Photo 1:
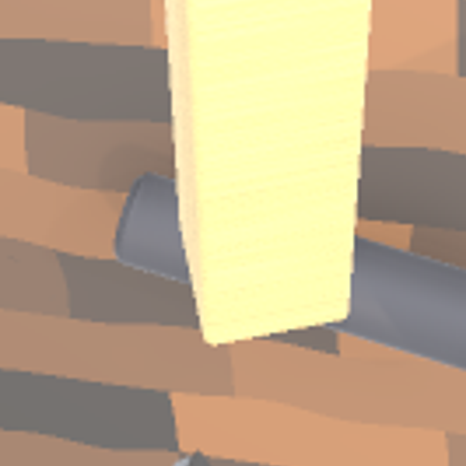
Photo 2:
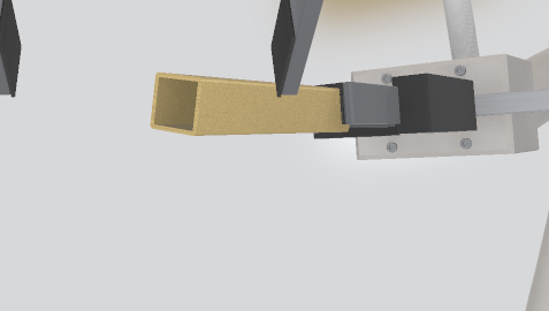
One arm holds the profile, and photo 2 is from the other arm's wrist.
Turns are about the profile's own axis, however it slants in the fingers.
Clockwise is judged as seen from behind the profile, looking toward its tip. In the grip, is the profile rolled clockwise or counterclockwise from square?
Counterclockwise
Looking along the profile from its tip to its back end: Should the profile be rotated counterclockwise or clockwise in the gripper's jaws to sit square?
Counterclockwise
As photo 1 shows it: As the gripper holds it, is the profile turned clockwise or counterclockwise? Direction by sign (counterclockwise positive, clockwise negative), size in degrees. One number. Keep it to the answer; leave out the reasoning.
12
